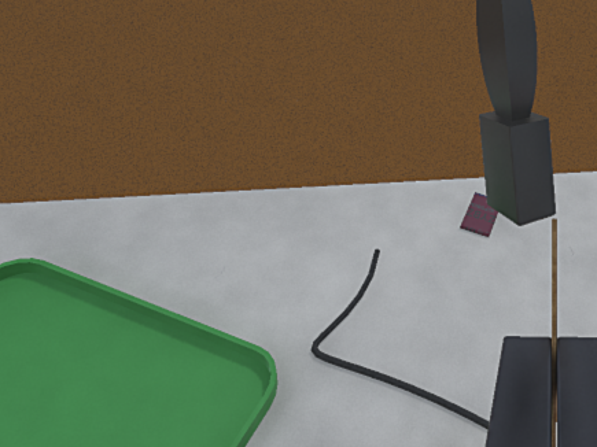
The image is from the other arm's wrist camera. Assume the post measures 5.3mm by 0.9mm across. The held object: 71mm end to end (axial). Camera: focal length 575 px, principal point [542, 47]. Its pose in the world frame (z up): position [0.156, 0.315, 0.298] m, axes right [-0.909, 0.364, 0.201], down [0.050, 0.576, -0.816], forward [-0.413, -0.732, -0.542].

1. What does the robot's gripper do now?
Tilt the held object's rear end 4° right, pivoting on its leading end. Turn it 33° clockwise, as seen from its rear end. Shift the held object 5.6 mm right. Then slide it straight on.

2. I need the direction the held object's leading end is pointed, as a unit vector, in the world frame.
[-0.07, 0.51, -0.86]

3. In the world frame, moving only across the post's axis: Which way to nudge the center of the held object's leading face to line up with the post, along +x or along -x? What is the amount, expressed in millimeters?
5.3 mm -x

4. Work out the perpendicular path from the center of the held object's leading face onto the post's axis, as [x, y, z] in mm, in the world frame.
[-5.3, 1.6, 0.9]

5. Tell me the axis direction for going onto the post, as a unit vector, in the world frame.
[0.00, 0.49, -0.87]

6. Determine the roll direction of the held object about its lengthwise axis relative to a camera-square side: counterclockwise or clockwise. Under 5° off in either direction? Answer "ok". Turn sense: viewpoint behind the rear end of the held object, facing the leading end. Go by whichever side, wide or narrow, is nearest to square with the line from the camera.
Counterclockwise
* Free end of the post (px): [554, 224]
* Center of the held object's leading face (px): [520, 210]
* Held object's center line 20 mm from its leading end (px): [510, 91]
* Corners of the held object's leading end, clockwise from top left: [486, 205], [522, 194], [557, 215], [518, 228]
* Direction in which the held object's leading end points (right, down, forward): [0.08, 0.99, 0.12]
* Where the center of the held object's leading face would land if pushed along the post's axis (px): [520, 226]
